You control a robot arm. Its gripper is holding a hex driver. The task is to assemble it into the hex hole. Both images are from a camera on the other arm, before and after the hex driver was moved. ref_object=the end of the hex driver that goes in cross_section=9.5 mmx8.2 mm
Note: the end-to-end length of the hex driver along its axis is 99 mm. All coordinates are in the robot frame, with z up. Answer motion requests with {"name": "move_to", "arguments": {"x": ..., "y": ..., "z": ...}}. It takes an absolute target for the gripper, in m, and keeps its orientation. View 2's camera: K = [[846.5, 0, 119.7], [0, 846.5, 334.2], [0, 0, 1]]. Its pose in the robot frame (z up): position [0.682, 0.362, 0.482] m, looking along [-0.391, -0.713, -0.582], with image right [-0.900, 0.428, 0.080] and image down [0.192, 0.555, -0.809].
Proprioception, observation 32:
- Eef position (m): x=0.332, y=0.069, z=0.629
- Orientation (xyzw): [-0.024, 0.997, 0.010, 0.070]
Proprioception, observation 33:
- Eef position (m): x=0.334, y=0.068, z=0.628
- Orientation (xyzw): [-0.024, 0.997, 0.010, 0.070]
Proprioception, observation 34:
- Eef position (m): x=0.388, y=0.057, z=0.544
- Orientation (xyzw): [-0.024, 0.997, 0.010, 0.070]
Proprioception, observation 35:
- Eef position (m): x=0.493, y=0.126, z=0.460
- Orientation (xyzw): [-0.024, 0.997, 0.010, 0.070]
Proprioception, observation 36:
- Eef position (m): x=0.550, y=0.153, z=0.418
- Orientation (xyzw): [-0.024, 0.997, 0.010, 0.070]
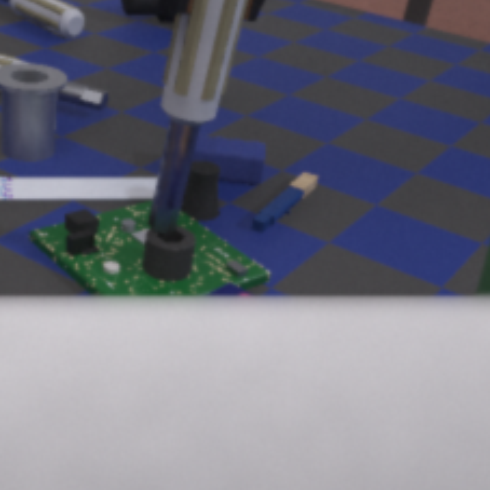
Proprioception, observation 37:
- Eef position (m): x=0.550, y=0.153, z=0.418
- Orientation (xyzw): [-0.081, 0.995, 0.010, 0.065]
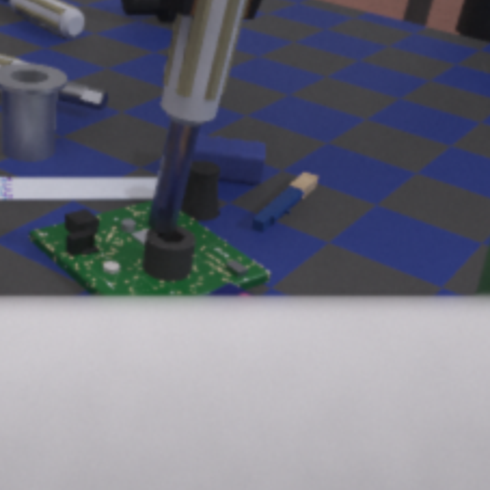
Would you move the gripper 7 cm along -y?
{"name": "move_to", "arguments": {"x": 0.550, "y": 0.083, "z": 0.418}}
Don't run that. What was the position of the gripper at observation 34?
x=0.388, y=0.057, z=0.544
